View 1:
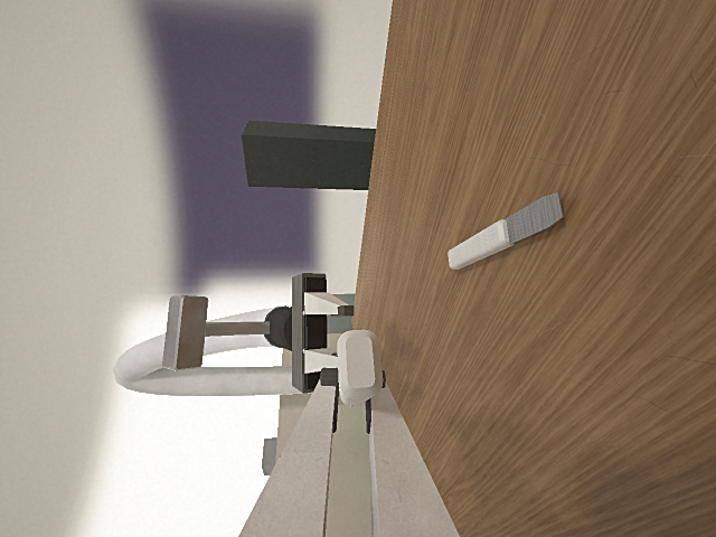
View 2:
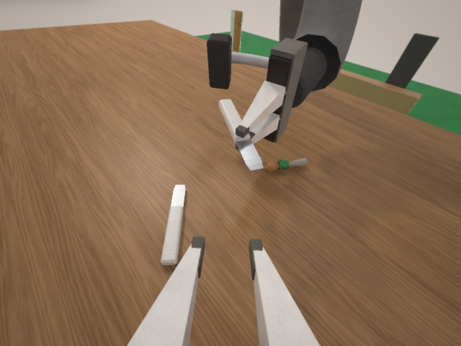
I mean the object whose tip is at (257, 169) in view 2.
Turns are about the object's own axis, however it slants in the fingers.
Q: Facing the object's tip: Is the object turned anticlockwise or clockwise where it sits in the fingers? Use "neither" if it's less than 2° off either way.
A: clockwise
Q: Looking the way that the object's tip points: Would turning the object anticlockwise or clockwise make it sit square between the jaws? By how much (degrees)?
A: 6° clockwise
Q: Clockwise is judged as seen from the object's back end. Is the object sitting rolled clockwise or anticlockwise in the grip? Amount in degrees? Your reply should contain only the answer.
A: 6° anticlockwise
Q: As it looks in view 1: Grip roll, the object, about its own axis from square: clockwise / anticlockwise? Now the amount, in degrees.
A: 6° anticlockwise
